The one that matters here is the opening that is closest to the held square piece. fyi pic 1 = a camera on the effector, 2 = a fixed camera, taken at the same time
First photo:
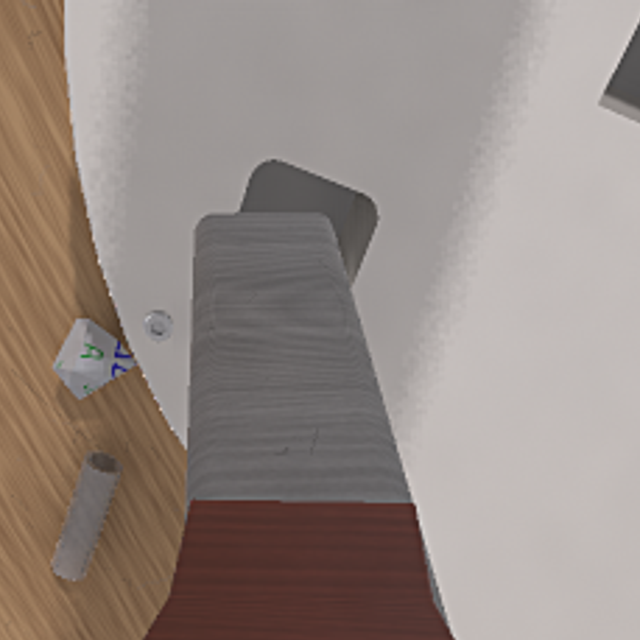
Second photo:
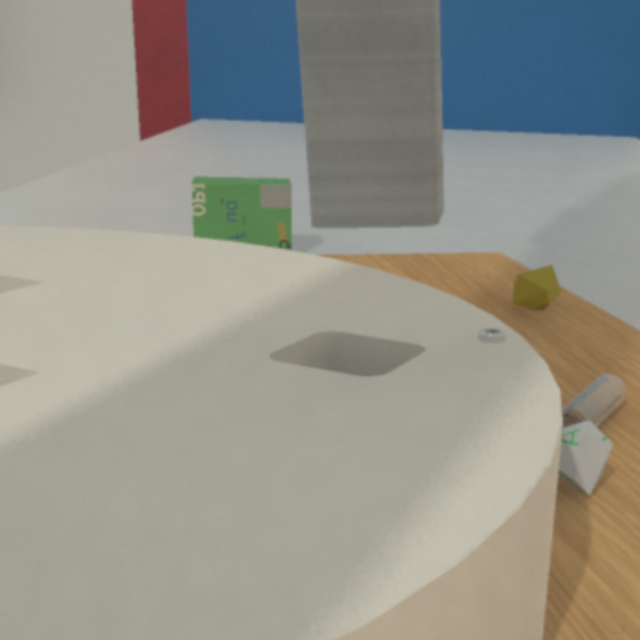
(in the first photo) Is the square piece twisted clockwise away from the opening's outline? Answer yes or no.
No
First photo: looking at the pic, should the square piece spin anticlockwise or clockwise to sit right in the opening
clockwise
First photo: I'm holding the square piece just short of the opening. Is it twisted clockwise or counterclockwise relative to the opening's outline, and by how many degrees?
Counterclockwise, 20 degrees.
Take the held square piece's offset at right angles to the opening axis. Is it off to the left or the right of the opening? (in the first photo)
left
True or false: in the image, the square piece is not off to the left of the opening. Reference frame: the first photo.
False
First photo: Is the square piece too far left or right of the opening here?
left
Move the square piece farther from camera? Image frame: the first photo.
Yes
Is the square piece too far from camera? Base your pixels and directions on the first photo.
No
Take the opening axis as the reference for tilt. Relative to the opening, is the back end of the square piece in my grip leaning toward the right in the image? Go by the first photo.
Yes
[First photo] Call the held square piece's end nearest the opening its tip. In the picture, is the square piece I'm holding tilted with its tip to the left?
Yes
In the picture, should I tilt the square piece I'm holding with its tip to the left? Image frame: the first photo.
No
